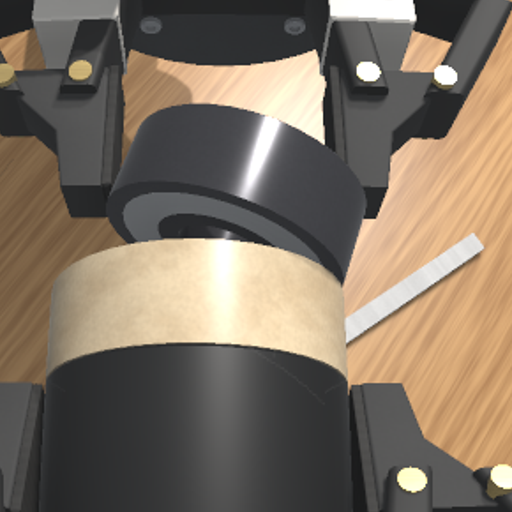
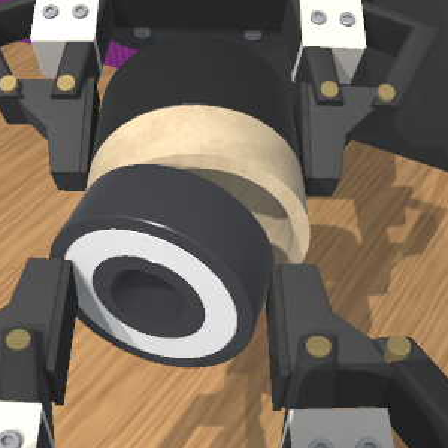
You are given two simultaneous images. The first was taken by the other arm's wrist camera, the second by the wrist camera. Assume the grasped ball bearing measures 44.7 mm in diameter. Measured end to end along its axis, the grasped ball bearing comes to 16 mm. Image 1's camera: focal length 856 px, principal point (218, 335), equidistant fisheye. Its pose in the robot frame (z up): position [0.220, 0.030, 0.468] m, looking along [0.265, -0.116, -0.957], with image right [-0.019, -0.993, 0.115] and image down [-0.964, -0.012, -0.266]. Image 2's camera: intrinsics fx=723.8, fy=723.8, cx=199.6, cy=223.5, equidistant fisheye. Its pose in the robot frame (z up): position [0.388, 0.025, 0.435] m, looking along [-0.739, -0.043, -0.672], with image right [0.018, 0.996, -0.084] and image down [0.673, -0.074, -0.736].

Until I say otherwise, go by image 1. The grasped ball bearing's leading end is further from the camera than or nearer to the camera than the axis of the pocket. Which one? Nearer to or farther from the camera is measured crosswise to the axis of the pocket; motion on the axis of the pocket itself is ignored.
nearer
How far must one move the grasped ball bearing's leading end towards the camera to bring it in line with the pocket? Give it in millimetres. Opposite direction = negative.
-6.4
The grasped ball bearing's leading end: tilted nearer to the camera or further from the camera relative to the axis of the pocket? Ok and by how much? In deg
1° further
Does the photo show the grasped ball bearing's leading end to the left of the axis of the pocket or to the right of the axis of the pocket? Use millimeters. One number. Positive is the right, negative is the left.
4.5
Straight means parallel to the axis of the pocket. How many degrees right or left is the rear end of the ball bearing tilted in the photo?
18° right.
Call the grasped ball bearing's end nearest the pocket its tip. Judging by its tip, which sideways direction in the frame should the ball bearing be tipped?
Right
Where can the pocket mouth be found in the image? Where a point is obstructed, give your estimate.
(197, 301)
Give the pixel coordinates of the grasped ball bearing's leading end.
(222, 249)
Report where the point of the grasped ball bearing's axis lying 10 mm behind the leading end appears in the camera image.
(240, 201)
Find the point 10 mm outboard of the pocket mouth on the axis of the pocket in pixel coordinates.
(198, 251)
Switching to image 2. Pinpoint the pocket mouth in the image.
(194, 241)
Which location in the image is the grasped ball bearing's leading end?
(174, 246)
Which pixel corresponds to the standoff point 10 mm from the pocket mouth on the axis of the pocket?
(194, 275)
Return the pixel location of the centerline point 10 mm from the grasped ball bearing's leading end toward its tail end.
(157, 279)
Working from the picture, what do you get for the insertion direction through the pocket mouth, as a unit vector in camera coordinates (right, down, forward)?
[0.00, -0.72, 0.70]
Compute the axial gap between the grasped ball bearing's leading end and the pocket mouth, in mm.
7.4
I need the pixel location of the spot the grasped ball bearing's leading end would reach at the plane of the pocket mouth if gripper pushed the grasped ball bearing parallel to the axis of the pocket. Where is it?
(175, 222)
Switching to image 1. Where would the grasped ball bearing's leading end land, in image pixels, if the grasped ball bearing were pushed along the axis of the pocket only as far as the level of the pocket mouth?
(222, 287)
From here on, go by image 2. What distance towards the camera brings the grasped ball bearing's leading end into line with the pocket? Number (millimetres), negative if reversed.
-6.4
